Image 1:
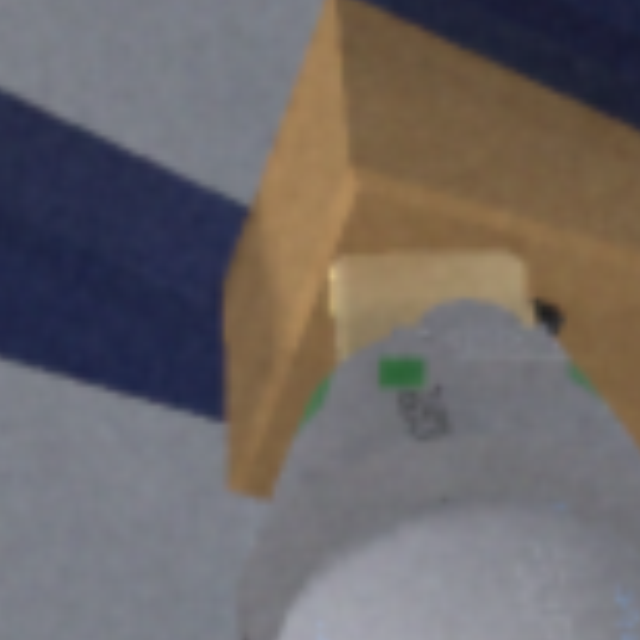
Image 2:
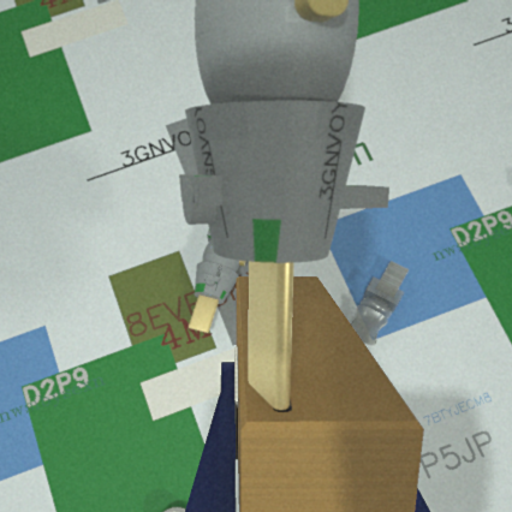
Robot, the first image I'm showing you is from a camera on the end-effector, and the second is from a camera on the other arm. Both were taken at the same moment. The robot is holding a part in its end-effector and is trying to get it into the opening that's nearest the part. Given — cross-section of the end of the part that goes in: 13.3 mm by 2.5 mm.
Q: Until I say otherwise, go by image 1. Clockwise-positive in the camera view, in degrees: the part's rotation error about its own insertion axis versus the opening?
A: -18°
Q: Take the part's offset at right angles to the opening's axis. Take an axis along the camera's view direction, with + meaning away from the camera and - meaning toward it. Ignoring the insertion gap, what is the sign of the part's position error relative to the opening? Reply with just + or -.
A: -
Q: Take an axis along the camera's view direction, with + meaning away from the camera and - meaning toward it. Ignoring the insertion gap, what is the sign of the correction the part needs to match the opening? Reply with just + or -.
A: +
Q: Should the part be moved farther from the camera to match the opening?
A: Yes
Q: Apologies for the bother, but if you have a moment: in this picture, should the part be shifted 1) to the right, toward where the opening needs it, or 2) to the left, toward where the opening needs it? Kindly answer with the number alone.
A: 1
